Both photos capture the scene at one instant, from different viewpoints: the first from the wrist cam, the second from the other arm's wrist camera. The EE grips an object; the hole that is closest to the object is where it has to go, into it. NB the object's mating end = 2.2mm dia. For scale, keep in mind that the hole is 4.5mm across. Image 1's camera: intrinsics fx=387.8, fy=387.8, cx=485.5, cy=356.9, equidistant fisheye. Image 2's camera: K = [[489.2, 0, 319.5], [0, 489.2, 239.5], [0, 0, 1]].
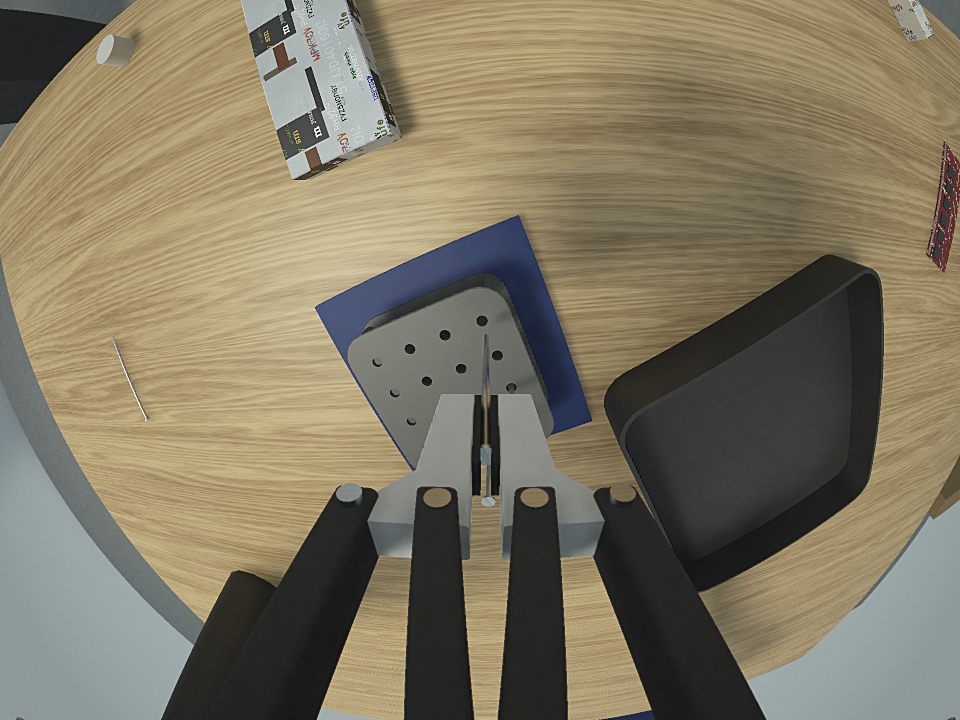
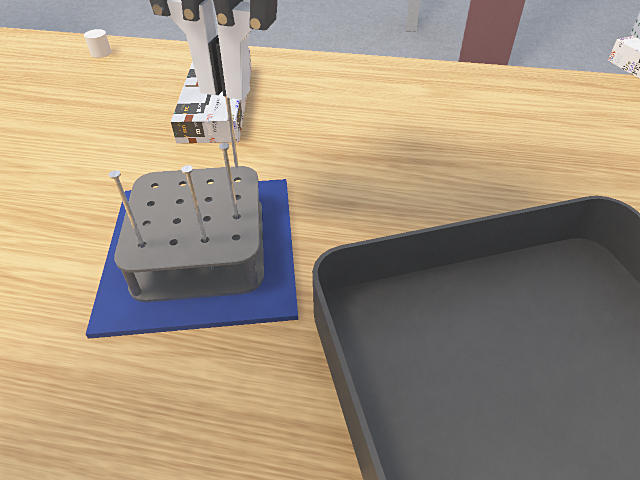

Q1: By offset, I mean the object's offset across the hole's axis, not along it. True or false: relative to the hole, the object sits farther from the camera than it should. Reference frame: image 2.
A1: False

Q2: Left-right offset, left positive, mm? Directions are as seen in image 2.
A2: -0.6 mm

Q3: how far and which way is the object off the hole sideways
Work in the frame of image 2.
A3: 0.6 mm right
